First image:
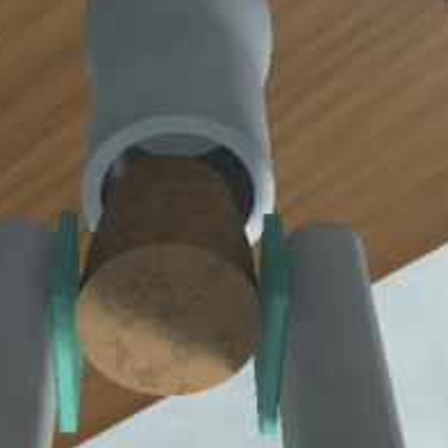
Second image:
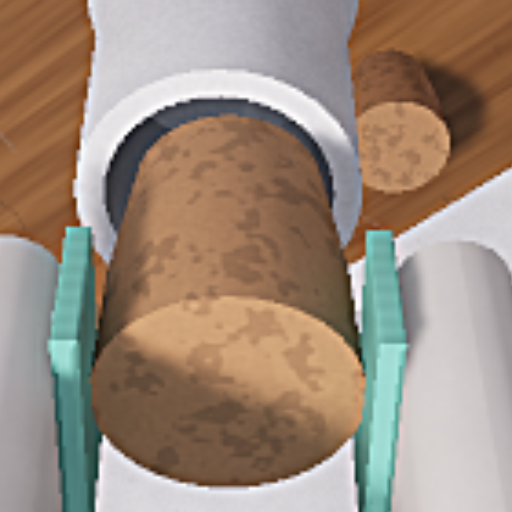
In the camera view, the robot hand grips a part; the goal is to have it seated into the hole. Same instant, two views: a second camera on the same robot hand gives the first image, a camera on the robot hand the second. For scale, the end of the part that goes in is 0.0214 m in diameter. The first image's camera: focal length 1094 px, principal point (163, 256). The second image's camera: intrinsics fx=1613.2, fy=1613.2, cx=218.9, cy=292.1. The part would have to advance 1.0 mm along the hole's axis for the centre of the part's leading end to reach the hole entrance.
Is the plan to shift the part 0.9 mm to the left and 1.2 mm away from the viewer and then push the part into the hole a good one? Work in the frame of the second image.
Not yet. Swing the part's back end 5° toward the viewer, pivoting on its leading end. Then make that move, and slide it straight in.

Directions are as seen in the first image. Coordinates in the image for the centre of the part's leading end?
(170, 209)

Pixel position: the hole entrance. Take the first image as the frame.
(177, 198)

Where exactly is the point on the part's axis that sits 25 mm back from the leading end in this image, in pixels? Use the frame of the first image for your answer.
(168, 315)

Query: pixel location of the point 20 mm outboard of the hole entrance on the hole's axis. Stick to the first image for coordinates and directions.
(177, 291)

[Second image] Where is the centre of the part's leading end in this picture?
(228, 190)

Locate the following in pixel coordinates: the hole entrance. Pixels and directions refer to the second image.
(218, 195)

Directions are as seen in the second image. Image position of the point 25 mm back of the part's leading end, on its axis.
(227, 384)

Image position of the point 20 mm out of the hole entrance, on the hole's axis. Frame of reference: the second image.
(216, 329)

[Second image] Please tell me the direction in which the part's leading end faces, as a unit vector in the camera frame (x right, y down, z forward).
[0.01, -0.68, 0.73]

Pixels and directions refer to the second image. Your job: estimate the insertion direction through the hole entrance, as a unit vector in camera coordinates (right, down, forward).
[0.01, -0.61, 0.79]

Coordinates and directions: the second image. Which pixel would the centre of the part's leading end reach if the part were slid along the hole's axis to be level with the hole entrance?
(228, 185)

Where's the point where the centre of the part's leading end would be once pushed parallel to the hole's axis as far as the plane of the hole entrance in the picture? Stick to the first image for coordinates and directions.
(170, 205)

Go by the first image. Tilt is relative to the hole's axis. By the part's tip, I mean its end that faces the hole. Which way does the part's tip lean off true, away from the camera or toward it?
Away

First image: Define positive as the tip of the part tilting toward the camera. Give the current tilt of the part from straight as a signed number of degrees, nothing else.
-5
